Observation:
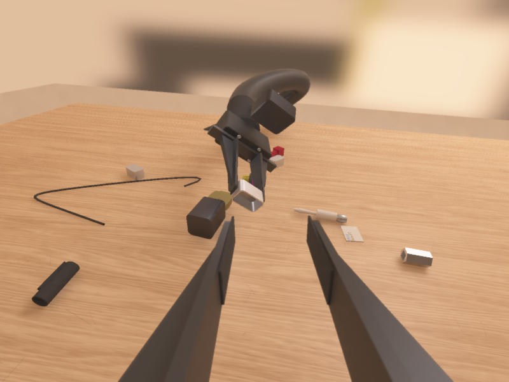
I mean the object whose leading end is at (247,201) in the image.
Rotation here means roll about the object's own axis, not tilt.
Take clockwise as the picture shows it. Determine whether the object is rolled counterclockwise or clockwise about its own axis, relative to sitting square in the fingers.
clockwise
